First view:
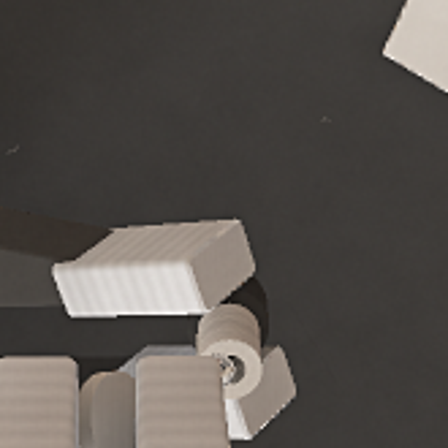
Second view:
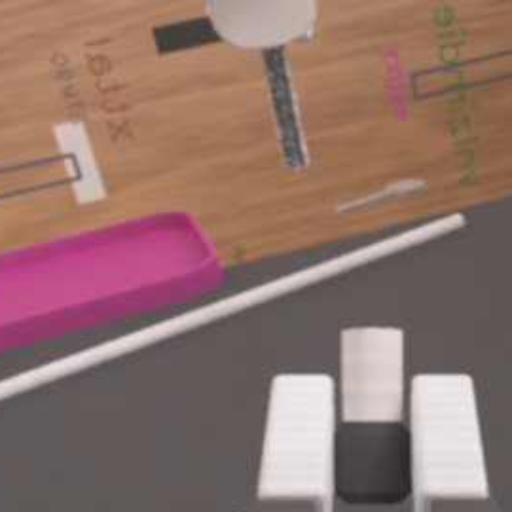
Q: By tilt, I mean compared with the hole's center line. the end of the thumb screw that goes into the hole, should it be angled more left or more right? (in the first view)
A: left
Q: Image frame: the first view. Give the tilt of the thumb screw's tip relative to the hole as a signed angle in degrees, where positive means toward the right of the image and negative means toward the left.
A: +29°
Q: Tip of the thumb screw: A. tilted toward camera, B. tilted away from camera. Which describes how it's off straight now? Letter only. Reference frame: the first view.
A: B
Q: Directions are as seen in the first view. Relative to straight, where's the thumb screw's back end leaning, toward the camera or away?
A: It's leaning toward the camera.
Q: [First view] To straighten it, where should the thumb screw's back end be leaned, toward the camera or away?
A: It should be leaned away from the camera.
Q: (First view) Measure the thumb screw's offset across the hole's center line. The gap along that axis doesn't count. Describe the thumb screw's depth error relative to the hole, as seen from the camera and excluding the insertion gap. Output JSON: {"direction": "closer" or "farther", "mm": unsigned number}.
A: {"direction": "closer", "mm": 11.3}
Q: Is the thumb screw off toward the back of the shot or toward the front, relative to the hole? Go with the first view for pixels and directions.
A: Toward the front
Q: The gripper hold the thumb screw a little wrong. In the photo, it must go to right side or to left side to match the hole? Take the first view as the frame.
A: Right side
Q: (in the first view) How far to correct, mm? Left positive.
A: -1.0 mm
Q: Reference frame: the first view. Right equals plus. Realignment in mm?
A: 1.0 mm
